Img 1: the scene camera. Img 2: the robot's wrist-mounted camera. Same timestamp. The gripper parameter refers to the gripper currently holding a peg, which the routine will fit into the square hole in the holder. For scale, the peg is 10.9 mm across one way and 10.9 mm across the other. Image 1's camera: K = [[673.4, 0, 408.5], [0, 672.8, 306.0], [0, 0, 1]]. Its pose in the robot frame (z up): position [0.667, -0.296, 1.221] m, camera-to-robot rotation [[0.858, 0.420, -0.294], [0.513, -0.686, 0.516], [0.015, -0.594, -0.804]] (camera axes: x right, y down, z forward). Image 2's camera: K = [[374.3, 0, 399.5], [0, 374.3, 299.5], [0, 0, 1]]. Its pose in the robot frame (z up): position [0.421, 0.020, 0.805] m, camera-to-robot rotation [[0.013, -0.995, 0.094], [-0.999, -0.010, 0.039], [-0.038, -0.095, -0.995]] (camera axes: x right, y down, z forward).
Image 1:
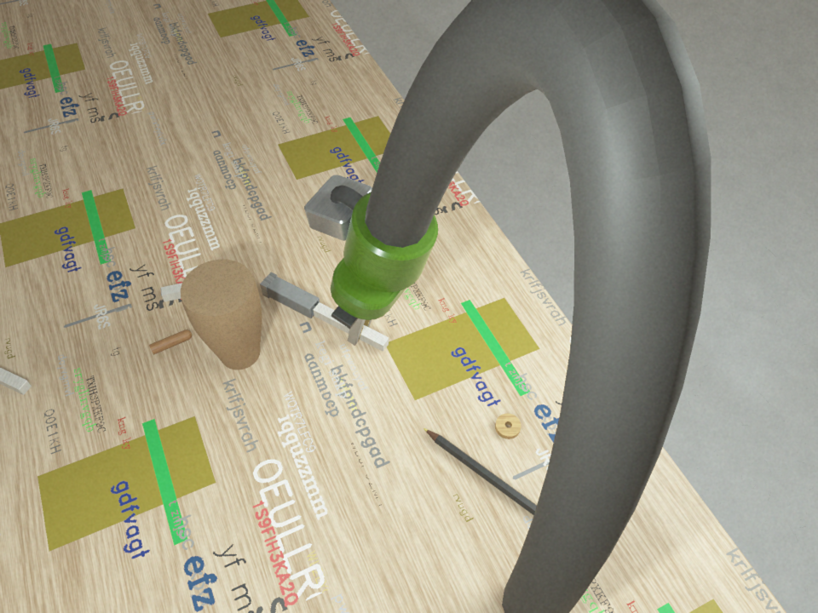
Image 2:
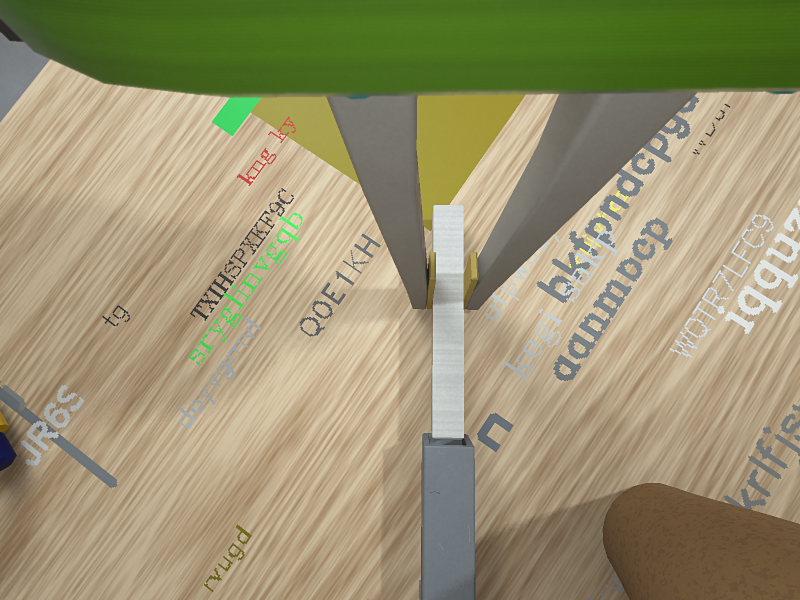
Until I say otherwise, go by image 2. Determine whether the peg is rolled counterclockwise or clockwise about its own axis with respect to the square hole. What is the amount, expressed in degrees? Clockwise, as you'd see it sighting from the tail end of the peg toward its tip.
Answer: 0.0°

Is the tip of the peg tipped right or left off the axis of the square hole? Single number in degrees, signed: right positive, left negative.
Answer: 0.0
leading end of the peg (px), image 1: (316,309)
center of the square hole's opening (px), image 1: (315,308)
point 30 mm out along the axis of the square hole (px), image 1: (339,321)
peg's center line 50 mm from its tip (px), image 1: (357,330)
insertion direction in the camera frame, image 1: [-0.86, -0.42, 0.29]
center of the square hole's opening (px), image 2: (446,439)
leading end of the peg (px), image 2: (446,435)
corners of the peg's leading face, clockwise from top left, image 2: (432,431), (458,432), (461,439), (434,438)
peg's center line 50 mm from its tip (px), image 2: (447,297)
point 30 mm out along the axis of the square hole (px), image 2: (446,355)
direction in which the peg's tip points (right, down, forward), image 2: [-0.01, 1.00, -0.09]
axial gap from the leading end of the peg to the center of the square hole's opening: 1 mm
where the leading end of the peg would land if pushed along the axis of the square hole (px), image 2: (446,439)
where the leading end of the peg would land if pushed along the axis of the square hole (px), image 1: (315,308)
